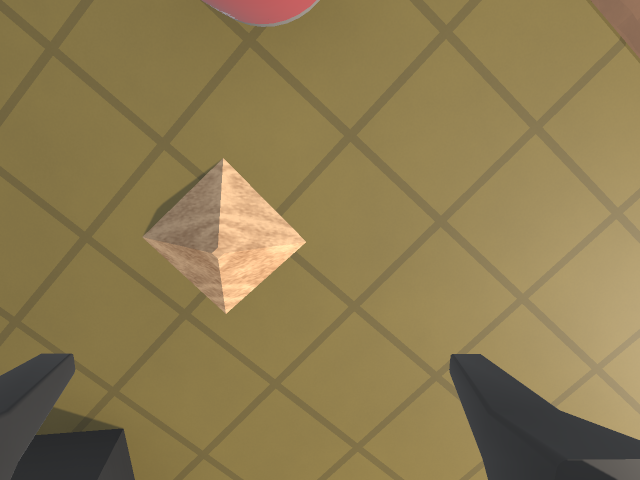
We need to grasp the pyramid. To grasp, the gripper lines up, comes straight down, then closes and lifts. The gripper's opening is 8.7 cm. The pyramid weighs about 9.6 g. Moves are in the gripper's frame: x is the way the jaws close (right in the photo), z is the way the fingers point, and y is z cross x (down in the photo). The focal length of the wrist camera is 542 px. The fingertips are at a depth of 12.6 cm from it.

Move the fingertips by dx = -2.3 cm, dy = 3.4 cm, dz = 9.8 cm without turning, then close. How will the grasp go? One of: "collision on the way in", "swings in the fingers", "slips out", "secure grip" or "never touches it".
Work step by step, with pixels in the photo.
Open fingertips: (125, 312) and (331, 313)
Their height above the table: 1.4 cm
Way in: clear.
Between the pads: nothing. They close 0.9 cm short of it.
Answer: never touches it

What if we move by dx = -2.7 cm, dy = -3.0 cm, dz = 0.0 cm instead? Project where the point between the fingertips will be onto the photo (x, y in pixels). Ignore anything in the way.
(133, 240)

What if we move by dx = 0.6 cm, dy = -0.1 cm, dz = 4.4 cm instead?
(293, 286)

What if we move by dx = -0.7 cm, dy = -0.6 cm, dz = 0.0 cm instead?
(234, 339)

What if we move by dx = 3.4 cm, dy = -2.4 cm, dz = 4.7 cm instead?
(385, 213)

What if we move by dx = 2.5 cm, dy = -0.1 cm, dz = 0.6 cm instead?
(368, 346)

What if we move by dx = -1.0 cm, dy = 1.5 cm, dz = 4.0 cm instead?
(242, 340)
